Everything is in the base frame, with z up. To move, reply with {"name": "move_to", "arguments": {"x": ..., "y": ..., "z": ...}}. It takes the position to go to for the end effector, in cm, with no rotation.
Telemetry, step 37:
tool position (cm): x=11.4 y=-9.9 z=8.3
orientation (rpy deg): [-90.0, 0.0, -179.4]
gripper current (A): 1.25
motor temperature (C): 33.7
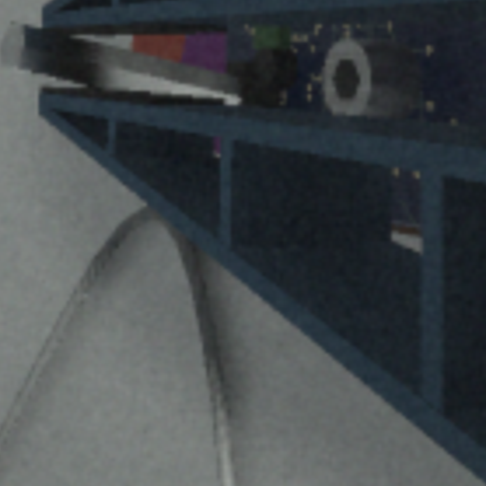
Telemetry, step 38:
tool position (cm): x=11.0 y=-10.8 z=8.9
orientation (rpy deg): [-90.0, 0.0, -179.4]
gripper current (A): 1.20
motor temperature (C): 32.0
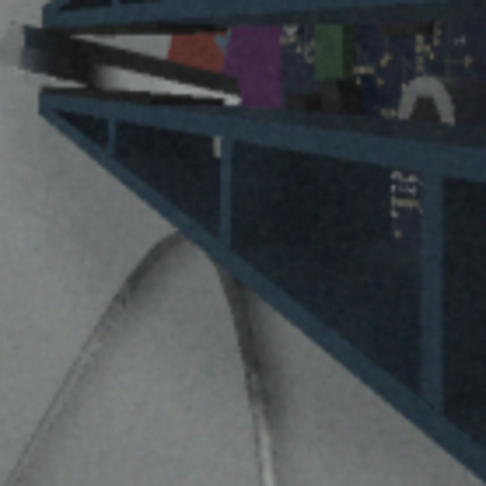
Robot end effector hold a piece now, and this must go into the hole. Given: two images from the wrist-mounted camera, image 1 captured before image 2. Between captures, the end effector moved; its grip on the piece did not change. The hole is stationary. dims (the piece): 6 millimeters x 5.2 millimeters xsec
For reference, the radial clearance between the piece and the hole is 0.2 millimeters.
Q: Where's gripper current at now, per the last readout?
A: 1.20 A
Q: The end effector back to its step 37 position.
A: {"name": "move_to", "arguments": {"x": 11.4, "y": -9.9, "z": 8.3}}
